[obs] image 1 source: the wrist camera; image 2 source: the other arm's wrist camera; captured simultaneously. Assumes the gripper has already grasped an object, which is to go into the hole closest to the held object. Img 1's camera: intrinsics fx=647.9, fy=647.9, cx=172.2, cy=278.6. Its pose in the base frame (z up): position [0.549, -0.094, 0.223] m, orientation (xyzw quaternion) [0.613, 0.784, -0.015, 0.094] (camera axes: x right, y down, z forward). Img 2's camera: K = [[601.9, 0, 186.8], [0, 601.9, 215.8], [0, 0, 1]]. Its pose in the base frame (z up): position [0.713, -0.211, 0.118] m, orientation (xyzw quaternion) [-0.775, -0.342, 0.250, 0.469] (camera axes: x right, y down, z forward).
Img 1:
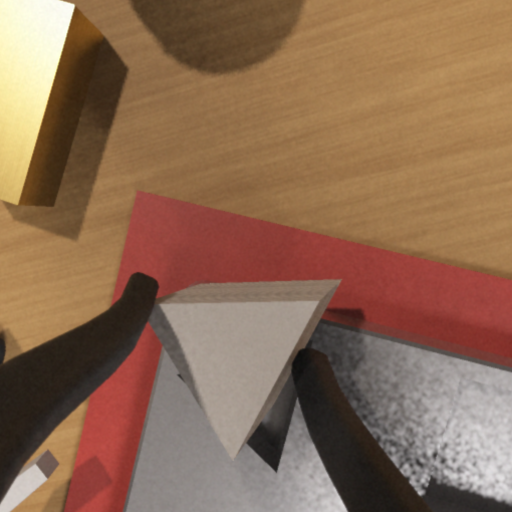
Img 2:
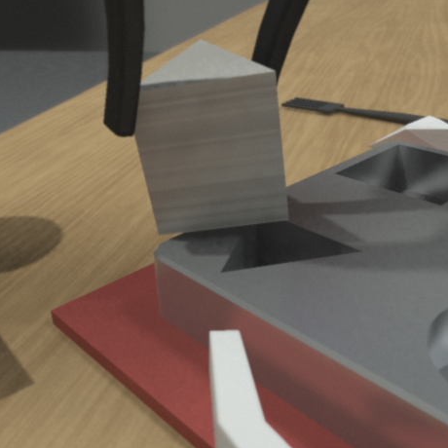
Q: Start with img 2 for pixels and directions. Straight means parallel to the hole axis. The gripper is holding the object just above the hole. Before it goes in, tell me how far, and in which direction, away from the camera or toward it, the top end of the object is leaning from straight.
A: 9 degrees, toward the camera
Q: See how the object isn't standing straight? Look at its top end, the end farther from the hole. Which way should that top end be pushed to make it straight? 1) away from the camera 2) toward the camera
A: 1
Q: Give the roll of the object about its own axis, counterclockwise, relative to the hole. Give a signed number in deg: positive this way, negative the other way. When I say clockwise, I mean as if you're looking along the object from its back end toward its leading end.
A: -13
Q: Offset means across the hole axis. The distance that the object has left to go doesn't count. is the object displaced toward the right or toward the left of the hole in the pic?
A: toward the left
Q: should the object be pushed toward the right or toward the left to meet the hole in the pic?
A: toward the right
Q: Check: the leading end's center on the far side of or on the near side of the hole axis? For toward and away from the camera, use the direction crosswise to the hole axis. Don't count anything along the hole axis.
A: Far side
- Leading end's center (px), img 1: [270, 322]
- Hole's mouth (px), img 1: [254, 396]
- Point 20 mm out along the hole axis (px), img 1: [251, 416]
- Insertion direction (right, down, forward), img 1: [0.17, -0.09, 0.98]
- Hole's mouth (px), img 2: [279, 242]
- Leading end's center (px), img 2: [222, 206]
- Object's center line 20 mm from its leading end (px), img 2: [213, 154]
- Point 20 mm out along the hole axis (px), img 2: [279, 182]
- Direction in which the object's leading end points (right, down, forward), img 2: [0.17, 0.81, 0.56]
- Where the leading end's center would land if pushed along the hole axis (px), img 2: [223, 219]
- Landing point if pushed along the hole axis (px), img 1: [271, 319]
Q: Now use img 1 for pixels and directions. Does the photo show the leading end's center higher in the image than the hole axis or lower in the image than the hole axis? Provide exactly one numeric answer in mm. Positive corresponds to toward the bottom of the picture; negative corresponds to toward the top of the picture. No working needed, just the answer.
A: -23.7
